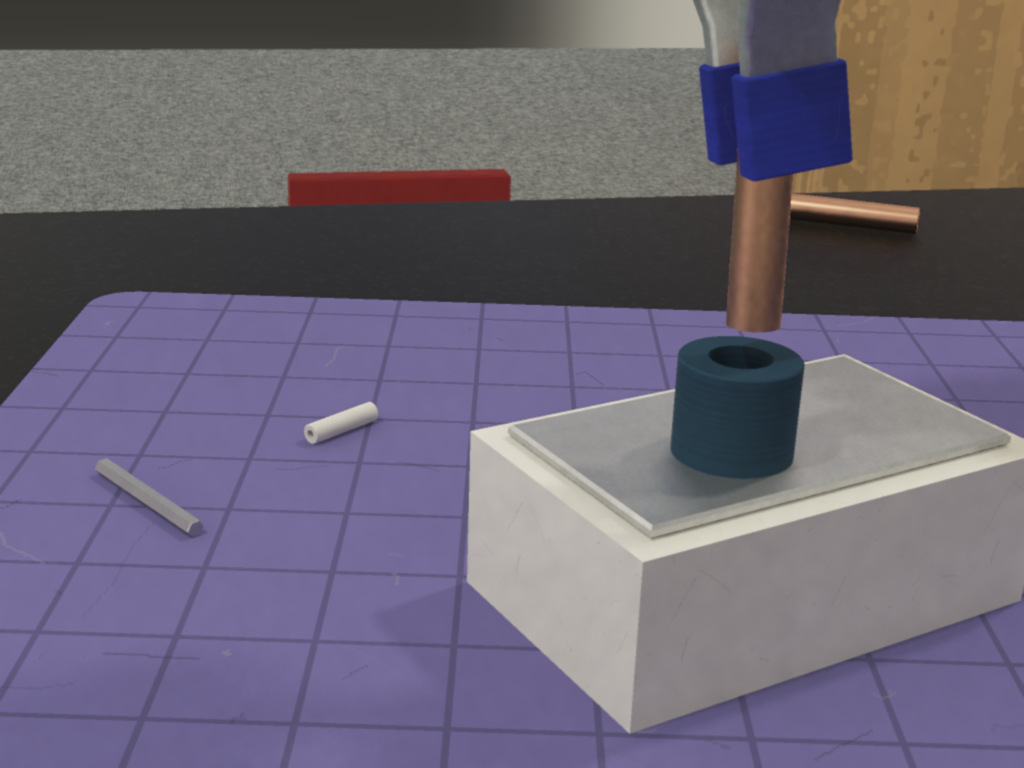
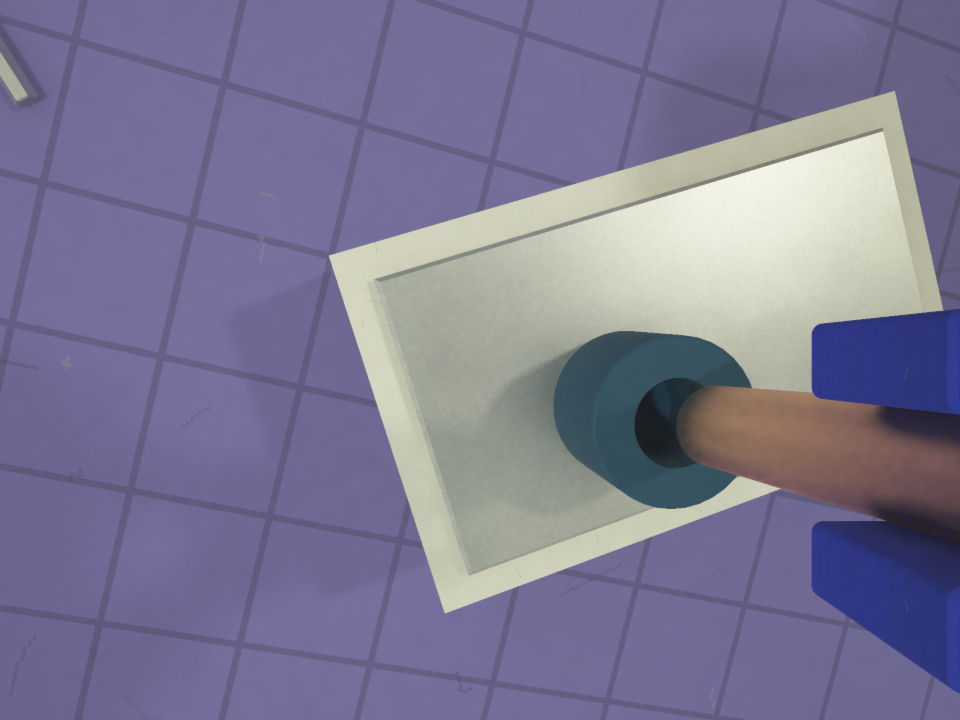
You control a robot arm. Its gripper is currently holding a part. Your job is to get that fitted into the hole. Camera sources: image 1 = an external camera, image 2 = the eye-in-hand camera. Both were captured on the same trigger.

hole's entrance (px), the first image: [741, 357]
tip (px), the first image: [753, 324]
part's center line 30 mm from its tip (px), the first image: [763, 189]
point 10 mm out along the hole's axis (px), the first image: [745, 314]
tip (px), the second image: [714, 426]
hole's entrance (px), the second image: [677, 423]
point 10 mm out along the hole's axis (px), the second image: [708, 434]
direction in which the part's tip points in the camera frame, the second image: [-0.17, 0.00, 0.99]
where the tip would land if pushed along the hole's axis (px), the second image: [691, 418]
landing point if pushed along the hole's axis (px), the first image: [750, 355]
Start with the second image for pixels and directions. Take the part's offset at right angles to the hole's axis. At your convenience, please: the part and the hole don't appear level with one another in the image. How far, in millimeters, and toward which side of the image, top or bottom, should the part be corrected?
Toward the bottom, 1 mm
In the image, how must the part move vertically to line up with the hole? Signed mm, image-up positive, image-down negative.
-1 mm
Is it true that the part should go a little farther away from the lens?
No
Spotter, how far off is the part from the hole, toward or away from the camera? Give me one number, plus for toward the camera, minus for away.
-2 mm
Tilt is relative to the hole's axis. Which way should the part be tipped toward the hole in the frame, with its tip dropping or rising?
rising
